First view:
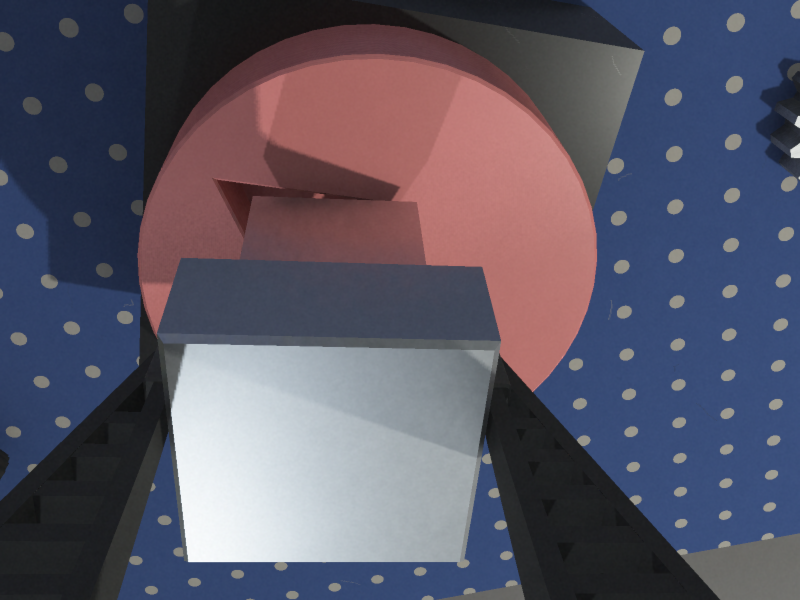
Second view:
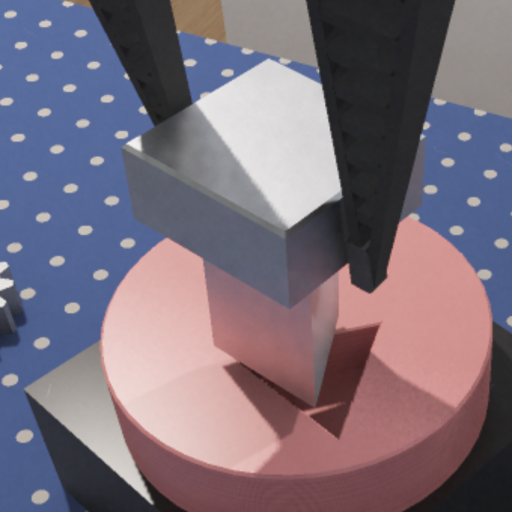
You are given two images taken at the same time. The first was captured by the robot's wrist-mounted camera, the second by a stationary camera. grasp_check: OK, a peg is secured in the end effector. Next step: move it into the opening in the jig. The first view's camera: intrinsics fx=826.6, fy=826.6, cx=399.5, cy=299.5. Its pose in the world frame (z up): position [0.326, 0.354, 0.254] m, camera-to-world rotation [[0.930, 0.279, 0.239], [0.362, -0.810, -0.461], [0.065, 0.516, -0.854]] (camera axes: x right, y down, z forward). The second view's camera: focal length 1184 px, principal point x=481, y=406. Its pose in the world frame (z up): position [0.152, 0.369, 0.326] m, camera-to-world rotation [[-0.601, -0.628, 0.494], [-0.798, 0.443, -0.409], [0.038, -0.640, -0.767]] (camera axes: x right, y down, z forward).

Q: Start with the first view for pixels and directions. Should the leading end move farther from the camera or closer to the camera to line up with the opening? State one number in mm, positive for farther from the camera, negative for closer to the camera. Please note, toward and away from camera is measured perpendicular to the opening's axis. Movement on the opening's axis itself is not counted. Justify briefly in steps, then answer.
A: The first view: leading end at x=334, y=237, opening at x=305, y=241
The second view: leading end at x=289, y=357, opening at x=316, y=370
Let g be the gap along the axis, d the offset away from the first view's camera, and s the offset to the right in the first view
s ≈ 6.7 mm
In the first view it looks -1.6 mm out along the axis: 0.46 g + 0.89 d - 0.03 s = -1.6
In the second view it looks 4.1 mm out along the axis: 0.67 g + 0.52 d + 0.54 s = 4.1
Solving: g = 3.2 mm, d = -3.2 mm
Answer: 3.2
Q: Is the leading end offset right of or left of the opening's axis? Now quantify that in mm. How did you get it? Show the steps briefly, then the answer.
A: Leading end at x=334, y=237, opening at x=305, y=241
Gap along the axis ≈ 3.1 mm
Pushed straight in, it lands at x=334, y=231
Its miss has a component of 28.8 px right
Scale that way ≈ 4.27 px/mm
Offset = 28.8 / 4.27 = 6.7 mm
Answer: right, 6.7 mm
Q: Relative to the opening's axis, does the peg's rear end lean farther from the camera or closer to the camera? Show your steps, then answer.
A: Leading end at x=334, y=237
50 mm back along its center line: x=330, y=374
If it were straight, that would be at x=333, y=362
The difference has a component of 12.2 px farther from the camera
At about 4.51 px/mm, that's 12.2 / 4.51 = 2.7 mm
Its rear end leans asin(2.7 / 50) = 3° that way, so its leading end points closer to the camera
Answer: farther
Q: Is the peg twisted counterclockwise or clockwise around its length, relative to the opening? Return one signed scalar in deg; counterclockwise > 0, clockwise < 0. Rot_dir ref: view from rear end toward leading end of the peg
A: 7
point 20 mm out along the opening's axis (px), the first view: x=302, y=284
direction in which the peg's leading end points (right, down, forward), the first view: [-0.05, -0.56, 0.83]
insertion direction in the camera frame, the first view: [-0.07, -0.52, 0.85]
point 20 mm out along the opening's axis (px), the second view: x=311, y=320
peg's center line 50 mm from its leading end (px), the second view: x=281, y=215
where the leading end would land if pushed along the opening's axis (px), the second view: x=290, y=365
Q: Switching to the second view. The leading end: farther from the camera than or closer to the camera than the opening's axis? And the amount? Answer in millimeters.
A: farther, 2.8 mm
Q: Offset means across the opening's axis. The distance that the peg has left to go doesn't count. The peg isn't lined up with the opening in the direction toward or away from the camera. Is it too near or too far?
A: Too far
